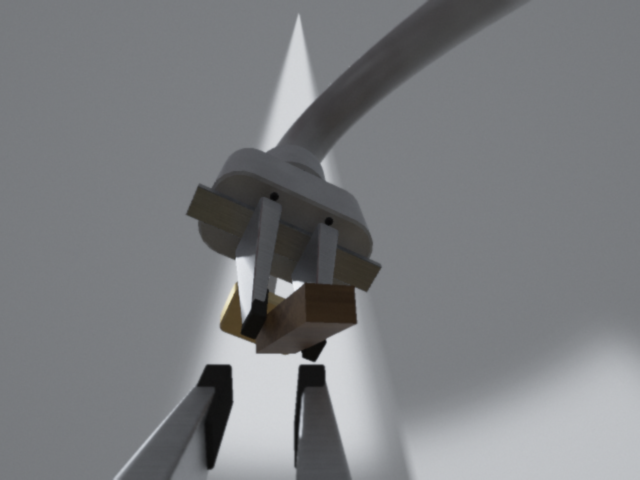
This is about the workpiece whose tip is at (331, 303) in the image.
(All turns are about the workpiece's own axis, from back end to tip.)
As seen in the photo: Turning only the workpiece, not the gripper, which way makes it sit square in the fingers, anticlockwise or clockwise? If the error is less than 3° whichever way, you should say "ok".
clockwise
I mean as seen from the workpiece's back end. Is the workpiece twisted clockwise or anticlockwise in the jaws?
clockwise
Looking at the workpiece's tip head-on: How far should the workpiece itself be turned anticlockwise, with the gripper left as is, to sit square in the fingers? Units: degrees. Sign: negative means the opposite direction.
-20
